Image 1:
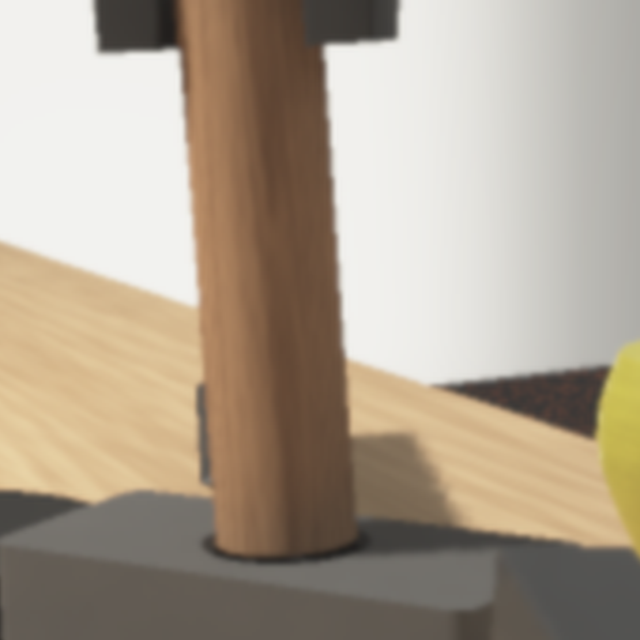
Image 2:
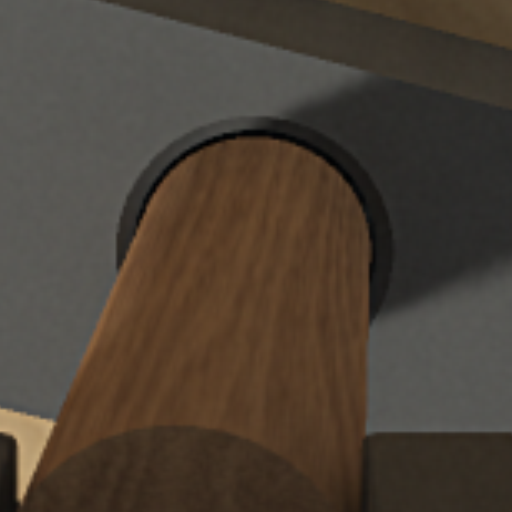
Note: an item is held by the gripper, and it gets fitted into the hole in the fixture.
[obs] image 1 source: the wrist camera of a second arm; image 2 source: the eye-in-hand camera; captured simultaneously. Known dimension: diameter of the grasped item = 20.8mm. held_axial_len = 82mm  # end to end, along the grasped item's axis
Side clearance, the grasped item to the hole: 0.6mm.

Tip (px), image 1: (286, 537)
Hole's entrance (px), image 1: (285, 541)
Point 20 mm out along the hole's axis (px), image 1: (281, 409)
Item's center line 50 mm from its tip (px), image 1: (262, 200)
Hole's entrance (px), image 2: (254, 253)
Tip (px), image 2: (254, 250)
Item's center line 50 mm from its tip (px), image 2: (217, 424)
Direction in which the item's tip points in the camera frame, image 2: [0.04, -0.25, 0.97]
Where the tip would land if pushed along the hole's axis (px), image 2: (254, 249)
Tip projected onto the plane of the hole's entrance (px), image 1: (286, 541)
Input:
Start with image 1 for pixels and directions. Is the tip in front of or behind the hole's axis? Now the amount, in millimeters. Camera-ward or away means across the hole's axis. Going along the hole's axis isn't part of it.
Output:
0 mm
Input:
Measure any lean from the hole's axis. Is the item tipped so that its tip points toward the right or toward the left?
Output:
Its tip points toward the right.
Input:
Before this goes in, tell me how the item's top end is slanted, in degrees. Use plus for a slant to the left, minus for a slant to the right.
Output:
+2.2°
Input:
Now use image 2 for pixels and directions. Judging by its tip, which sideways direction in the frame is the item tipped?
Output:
Right
